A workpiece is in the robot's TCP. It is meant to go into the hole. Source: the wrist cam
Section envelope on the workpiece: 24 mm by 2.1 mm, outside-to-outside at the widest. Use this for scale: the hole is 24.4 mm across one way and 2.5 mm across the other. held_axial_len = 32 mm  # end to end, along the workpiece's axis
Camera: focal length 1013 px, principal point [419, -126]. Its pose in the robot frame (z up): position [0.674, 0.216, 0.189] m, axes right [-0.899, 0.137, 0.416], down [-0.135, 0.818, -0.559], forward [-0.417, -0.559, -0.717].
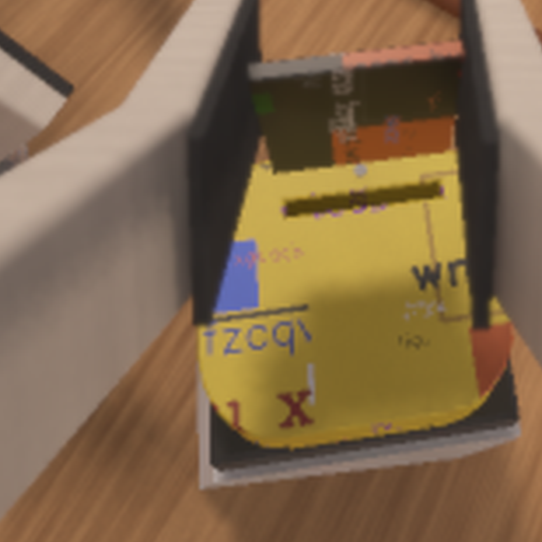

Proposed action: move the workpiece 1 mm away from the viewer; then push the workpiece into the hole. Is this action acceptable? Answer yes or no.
Yes. It's already straight, so go ahead.
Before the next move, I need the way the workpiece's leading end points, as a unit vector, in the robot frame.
[-0.39, 0.00, -0.92]
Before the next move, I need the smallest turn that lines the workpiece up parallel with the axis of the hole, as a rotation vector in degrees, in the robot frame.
[0, 0, 0]
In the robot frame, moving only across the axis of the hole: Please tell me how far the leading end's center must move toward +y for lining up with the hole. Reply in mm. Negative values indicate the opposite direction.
-1
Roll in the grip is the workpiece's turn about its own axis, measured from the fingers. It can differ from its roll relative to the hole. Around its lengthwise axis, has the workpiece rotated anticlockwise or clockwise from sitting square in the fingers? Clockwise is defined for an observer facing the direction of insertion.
Anticlockwise
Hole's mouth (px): [363, 198]
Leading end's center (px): [361, 156]
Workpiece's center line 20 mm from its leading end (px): [358, 100]
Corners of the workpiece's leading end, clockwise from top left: [272, 159], [447, 138], [449, 152], [273, 174]
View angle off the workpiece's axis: 19°
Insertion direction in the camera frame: [-0.03, 0.57, 0.82]
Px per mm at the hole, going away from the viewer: 6.5
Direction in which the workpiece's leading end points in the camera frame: [-0.03, 0.56, 0.83]
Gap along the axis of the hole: 22 mm
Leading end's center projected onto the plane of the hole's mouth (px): [363, 205]
